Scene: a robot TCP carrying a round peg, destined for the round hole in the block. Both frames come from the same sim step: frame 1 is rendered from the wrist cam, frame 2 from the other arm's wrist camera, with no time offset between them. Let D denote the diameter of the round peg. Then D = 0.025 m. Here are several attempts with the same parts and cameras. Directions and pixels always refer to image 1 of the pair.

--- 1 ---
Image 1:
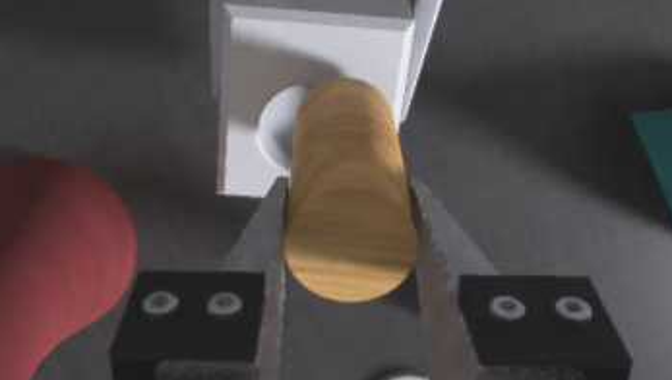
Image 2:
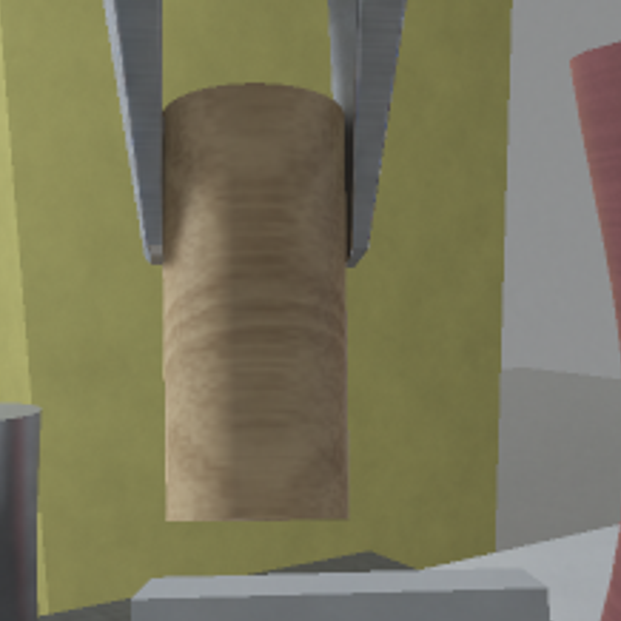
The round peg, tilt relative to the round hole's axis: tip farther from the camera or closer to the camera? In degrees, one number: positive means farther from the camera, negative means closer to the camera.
2.8
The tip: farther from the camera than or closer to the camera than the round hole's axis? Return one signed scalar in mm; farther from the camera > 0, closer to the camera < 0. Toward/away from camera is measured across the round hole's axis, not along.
-6.5
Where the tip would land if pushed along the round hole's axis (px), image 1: (343, 109)
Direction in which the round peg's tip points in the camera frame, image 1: [0.03, -0.40, 0.91]

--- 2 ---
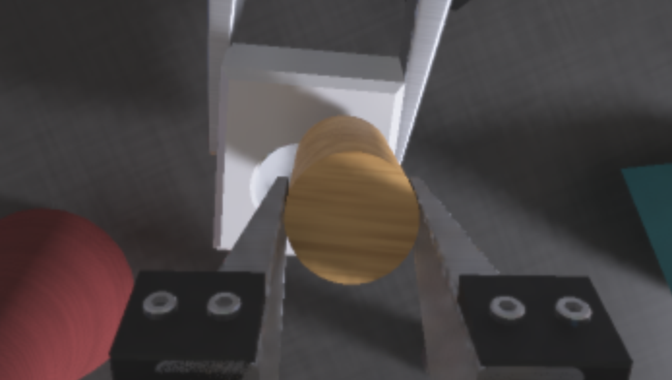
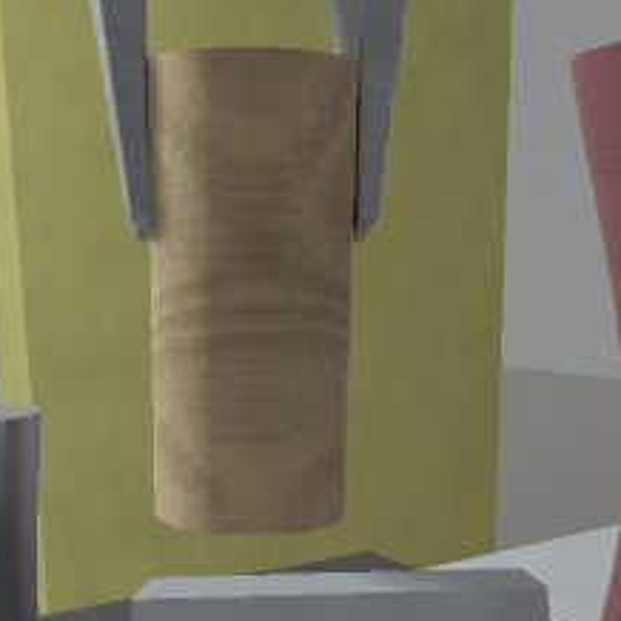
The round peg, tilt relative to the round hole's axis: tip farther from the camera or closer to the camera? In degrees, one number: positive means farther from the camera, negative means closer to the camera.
17.4
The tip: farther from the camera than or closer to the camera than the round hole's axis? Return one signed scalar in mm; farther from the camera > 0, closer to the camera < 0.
-12.7
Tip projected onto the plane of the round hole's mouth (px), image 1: (342, 148)
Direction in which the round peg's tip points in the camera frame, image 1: [0.03, -0.11, 0.99]

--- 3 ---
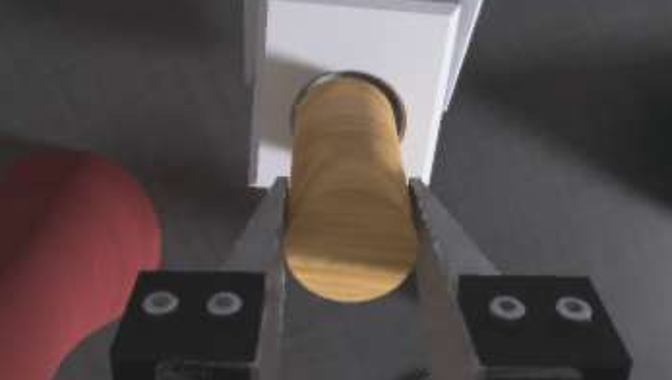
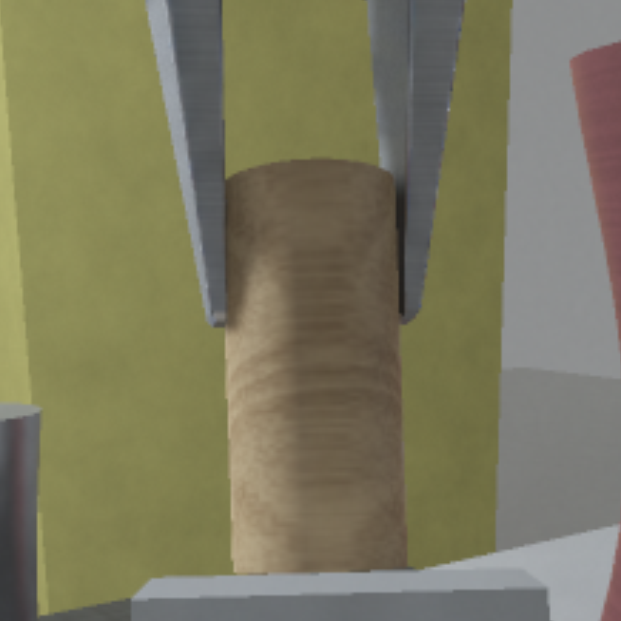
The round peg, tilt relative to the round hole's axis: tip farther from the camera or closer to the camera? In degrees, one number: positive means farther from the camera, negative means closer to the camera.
2.7
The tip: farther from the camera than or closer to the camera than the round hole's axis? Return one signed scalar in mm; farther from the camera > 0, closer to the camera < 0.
-0.1
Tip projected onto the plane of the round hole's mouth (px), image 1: (344, 122)
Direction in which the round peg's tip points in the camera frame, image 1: [0.03, -0.40, 0.91]
